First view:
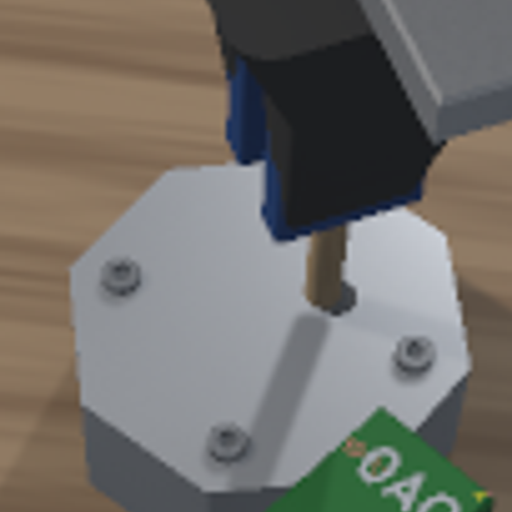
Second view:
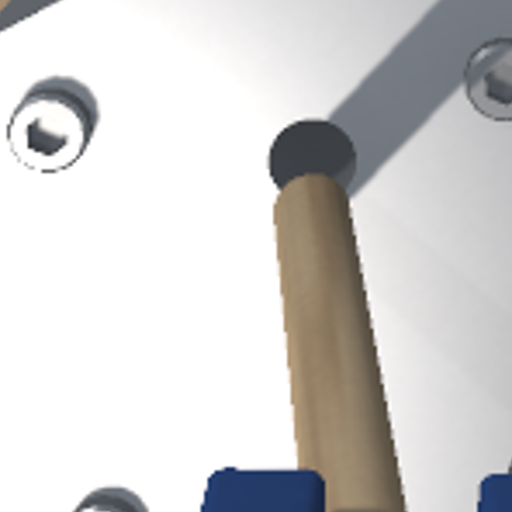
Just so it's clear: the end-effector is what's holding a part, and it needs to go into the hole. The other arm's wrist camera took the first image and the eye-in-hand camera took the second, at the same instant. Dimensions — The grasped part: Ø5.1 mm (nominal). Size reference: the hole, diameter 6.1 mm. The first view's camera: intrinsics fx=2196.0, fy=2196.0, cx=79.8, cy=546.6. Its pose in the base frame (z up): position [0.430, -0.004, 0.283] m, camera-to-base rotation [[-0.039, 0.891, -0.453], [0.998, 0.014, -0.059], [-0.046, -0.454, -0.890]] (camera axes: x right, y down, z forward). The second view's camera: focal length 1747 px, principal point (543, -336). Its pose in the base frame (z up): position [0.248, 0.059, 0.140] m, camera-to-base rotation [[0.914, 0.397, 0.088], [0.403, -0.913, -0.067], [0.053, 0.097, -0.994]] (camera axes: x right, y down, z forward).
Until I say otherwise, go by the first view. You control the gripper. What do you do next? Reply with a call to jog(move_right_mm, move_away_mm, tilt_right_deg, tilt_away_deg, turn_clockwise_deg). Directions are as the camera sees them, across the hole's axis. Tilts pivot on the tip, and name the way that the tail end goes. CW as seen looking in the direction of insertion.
jog(1.9, 1.2, 0, 9, 0)
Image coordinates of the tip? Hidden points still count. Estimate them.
(322, 292)
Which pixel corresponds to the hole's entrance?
(335, 297)
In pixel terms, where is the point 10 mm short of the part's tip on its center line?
(325, 261)
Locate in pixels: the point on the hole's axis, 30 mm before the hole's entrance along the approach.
(349, 167)
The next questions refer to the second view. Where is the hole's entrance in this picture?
(312, 161)
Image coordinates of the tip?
(311, 209)
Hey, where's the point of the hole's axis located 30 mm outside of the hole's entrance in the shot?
(267, 381)
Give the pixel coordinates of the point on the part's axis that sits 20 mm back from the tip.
(335, 376)
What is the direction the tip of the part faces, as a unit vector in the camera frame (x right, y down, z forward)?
[-0.19, -0.17, 0.97]
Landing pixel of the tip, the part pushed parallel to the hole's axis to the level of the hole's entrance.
(314, 193)
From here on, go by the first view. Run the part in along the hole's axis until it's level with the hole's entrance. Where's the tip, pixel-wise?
(321, 303)
